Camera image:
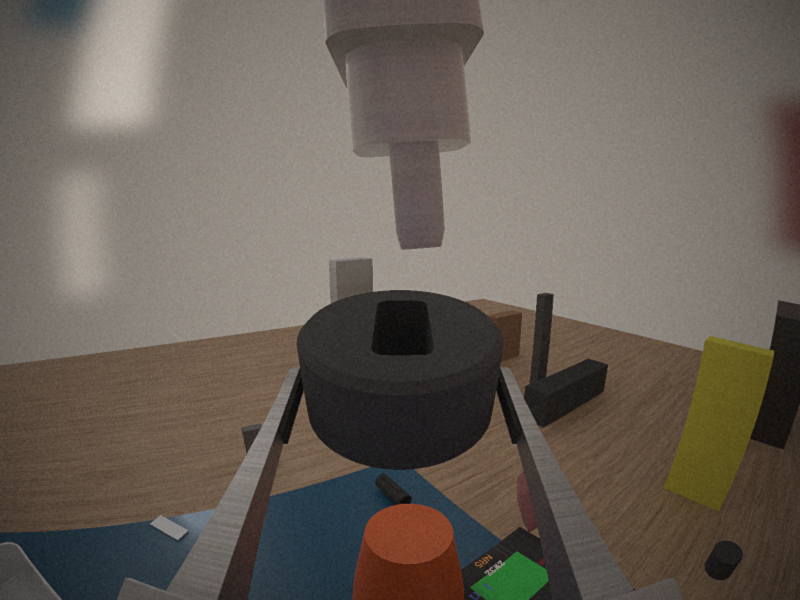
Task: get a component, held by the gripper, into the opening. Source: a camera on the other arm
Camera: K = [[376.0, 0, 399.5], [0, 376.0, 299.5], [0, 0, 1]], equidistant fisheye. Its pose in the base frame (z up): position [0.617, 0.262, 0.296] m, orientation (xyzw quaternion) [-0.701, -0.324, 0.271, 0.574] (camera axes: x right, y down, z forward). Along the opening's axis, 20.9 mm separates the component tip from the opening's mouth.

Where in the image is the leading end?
(418, 241)
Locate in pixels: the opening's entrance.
(402, 324)
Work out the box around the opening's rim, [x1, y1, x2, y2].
[370, 300, 435, 355]
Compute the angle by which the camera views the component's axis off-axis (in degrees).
82.1
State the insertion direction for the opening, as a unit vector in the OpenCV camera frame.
[0.00, 0.92, 0.39]
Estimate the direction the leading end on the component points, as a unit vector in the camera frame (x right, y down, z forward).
[0.08, 0.96, 0.28]
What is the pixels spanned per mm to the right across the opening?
3.8
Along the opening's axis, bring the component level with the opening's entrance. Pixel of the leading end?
(416, 316)
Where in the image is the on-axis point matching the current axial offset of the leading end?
(402, 246)
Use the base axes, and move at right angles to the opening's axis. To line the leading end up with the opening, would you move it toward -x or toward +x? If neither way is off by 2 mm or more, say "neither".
neither
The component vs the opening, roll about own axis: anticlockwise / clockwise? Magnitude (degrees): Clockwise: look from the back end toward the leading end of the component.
1.4° anticlockwise
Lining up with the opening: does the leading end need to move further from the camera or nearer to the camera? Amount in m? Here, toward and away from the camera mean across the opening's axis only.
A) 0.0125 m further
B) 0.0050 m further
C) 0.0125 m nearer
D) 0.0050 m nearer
D
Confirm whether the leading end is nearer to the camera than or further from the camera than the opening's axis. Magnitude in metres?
0.0050 m further
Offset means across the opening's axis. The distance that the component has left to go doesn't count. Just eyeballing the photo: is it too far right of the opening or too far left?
It's too far right.
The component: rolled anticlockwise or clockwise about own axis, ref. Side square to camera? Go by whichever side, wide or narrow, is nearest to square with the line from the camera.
Anticlockwise
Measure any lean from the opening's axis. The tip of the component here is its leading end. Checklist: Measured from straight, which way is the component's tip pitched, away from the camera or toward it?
The tip is pitched 6.4° toward the camera.
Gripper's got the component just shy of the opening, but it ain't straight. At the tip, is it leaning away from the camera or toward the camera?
Toward
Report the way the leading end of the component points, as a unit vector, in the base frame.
[-0.02, 0.12, -0.99]
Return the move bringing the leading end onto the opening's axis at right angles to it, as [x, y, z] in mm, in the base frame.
[1.1, -6.1, -1.0]
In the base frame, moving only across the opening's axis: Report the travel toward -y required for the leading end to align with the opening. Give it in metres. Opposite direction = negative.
0.0061
